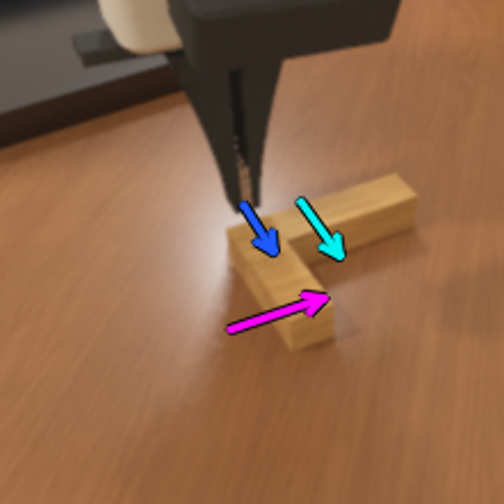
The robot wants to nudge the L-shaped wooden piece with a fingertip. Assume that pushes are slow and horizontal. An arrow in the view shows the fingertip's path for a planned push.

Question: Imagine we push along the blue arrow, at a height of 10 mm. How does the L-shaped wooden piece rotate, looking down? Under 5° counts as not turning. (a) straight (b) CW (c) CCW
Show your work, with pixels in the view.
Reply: The push goes from [243, 205] to [274, 252].
In the view, it goes mostly down.
The center of mass is at [313, 247].
The push's line passes left of the center of mass.
Pushing down, left of the center of mass, turns it counterclockwise.
Answer: c
